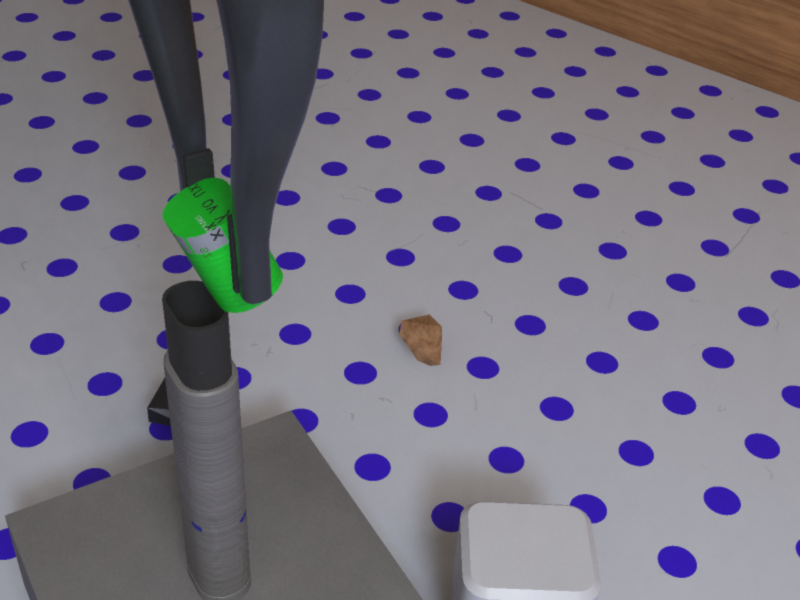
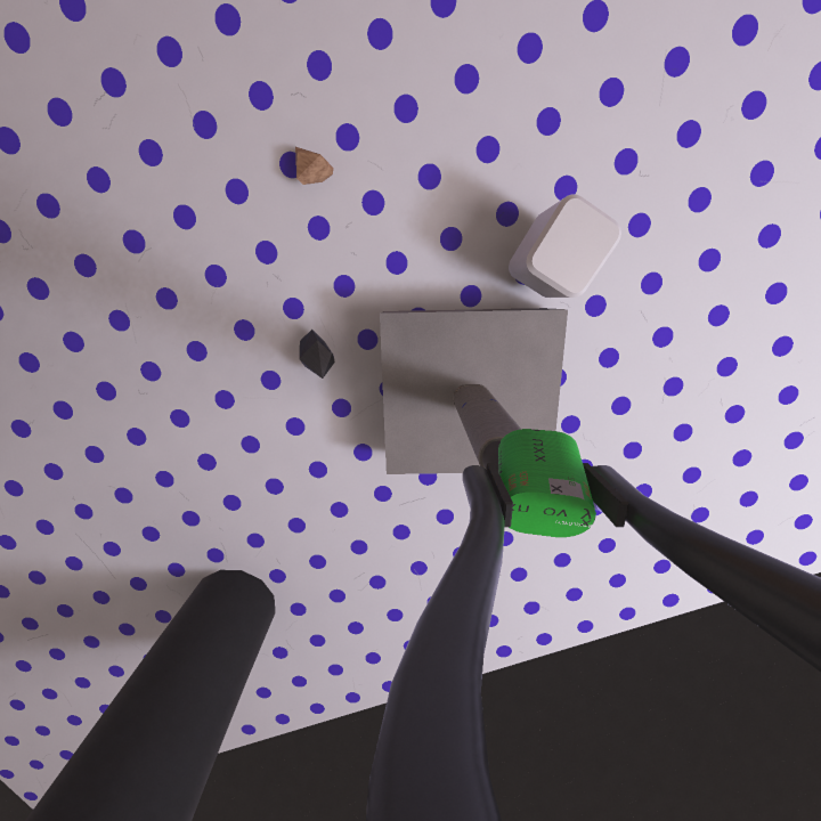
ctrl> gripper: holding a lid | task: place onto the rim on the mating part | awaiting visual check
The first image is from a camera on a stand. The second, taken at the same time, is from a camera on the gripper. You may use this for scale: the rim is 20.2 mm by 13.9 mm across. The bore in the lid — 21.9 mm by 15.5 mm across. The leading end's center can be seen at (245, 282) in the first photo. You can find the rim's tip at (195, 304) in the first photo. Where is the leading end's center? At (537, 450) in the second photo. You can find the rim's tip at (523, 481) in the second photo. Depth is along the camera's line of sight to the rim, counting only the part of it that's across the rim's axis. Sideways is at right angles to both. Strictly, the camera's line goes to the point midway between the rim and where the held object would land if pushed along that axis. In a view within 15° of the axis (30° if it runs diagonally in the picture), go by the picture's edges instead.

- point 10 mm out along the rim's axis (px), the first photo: (192, 274)
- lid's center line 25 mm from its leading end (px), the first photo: (201, 208)
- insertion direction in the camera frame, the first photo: [-0.05, 0.77, 0.64]
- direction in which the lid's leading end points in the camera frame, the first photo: [0.34, 0.71, 0.62]
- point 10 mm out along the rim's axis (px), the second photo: (532, 496)
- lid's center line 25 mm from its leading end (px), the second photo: (546, 514)
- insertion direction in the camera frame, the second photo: [0.00, -0.29, 0.96]
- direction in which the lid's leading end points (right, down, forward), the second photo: [0.17, -0.60, 0.78]
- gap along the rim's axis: 4.2 mm
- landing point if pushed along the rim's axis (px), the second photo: (532, 445)
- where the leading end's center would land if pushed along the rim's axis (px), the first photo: (246, 294)
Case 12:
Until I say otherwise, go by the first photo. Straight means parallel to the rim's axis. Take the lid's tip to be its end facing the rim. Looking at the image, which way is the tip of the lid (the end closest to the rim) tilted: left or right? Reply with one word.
right
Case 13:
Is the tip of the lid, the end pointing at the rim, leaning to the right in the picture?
Yes
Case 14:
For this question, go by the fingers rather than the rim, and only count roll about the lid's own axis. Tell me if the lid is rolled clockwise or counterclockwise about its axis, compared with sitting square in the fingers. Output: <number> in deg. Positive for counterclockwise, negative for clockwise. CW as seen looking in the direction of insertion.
2
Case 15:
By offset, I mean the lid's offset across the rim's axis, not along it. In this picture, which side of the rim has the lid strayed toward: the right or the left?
It has strayed toward the right.
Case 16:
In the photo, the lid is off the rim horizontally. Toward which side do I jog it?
The left side
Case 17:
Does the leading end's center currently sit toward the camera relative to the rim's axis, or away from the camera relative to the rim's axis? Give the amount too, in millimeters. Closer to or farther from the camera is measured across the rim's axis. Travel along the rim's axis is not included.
away, 2.6 mm
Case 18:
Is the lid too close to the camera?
No.
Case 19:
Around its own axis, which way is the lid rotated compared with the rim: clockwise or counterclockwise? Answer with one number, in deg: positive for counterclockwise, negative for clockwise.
-1
